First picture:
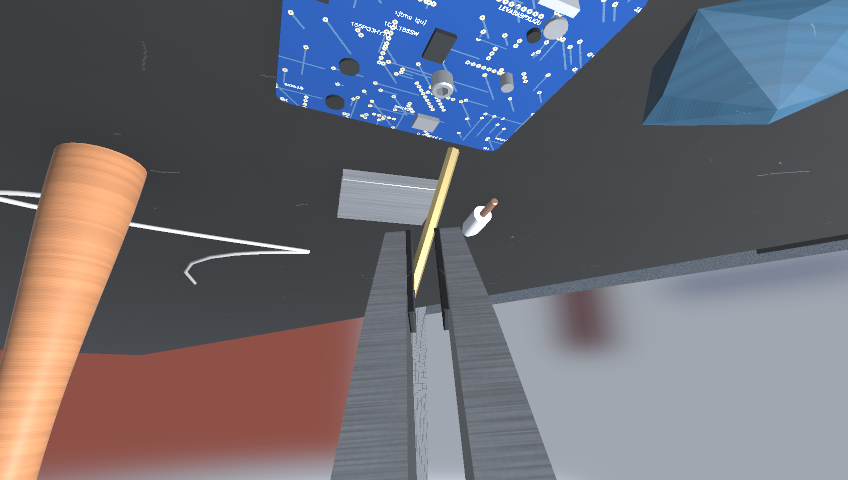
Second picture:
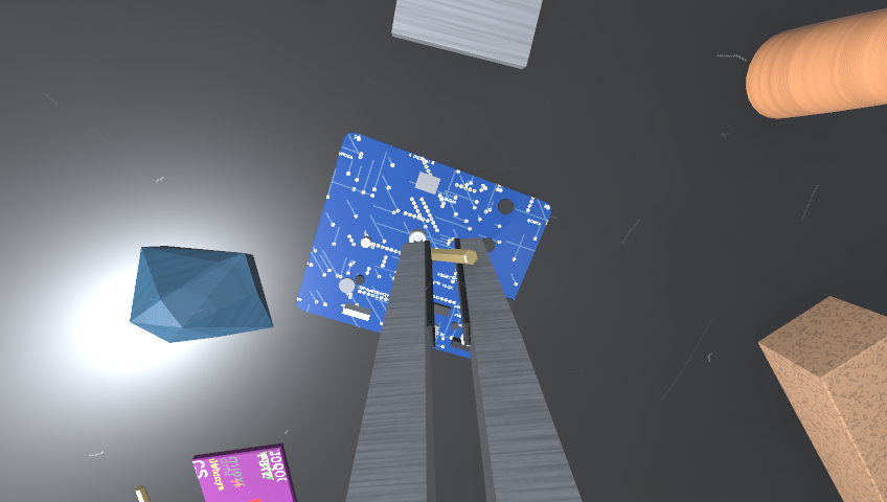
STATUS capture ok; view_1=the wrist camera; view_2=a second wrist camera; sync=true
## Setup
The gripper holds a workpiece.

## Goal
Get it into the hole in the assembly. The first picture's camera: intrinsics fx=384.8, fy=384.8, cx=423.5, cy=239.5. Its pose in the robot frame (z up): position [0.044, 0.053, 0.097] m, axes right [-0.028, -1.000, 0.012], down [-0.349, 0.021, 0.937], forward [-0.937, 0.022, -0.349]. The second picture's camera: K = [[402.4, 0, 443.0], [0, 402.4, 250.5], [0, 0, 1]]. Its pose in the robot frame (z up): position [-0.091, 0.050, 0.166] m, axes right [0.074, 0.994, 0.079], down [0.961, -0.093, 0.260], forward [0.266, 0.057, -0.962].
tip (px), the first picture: (454, 149)
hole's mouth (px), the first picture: (442, 91)
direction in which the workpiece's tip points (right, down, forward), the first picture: [0.29, -0.95, 0.13]
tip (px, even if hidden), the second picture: (410, 252)
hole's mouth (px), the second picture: (417, 239)
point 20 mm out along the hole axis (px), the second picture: (419, 253)
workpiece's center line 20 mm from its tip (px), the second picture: (429, 254)
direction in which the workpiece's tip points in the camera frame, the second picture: [-0.36, -0.02, 0.93]
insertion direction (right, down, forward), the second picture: [-0.08, -0.26, 0.96]
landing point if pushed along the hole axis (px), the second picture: (410, 238)
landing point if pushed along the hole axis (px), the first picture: (451, 92)

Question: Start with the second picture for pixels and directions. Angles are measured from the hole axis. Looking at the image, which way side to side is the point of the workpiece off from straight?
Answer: Left

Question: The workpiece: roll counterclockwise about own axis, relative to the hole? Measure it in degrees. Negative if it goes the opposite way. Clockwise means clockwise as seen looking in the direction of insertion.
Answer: 3

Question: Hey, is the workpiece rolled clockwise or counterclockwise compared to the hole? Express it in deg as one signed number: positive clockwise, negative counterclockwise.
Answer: -3

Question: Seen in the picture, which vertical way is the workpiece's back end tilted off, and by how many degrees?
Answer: Up, 13°

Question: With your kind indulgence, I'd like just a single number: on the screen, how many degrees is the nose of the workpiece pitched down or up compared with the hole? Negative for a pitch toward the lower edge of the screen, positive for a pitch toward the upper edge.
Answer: -13°

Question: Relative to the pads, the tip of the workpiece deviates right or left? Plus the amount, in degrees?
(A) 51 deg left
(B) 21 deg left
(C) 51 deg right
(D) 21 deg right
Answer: B

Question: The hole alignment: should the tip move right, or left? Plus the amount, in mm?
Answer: 3.0 mm right

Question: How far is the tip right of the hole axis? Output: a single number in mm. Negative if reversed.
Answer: -3.0
